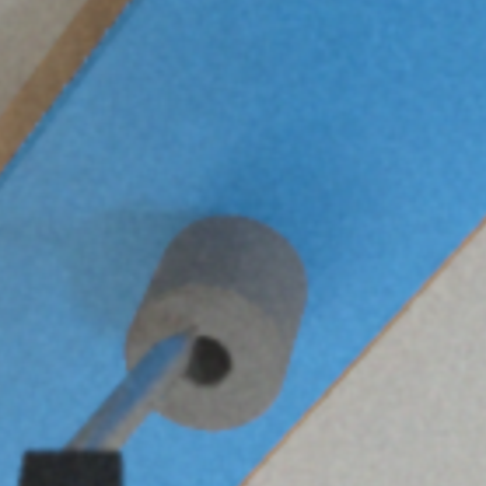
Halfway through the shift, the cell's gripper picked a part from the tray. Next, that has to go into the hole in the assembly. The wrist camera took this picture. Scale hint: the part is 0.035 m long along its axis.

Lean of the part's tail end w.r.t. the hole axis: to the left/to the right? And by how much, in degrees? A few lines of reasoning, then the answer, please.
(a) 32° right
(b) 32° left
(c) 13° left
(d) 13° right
Tip at (195, 327)
10 mm back along its center line: (130, 403)
If it were straight, that would be at (168, 396)
The difference has a component of 33.4 px to the left
At about 15.4 px/mm, that's 33.4 / 15.4 = 2.2 mm
Its tail end leans asin(2.2 / 10) = 13° that way, so its tip points to the right
Final answer: c
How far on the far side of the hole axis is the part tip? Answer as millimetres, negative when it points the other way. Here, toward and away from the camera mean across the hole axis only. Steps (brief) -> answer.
Tip at (195, 327), hole at (203, 361)
Gap along the axis ≈ 0.8 mm
Pushed straight in, it lands at (197, 322)
Its miss has a component of 34.5 px nearer to the camera
Scale that way ≈ 12.56 px/mm
Offset = 34.5 / 12.56 = 2.7 mm
Final answer: -2.7
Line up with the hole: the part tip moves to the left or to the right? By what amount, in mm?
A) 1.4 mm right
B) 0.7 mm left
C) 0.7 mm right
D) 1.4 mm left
A
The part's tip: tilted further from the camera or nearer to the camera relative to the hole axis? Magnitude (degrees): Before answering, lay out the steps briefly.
Tip at (195, 327)
10 mm back along its center line: (130, 403)
If it were straight, that would be at (168, 396)
The difference has a component of 23.3 px further from the camera
At about 13.26 px/mm, that's 23.3 / 13.26 = 1.8 mm
Its tail end leans asin(1.8 / 10) = 10° that way, so its tip points nearer to the camera
Final answer: 10° nearer
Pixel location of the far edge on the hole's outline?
(195, 384)
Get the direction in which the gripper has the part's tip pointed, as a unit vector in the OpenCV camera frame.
[0.43, -0.47, 0.77]
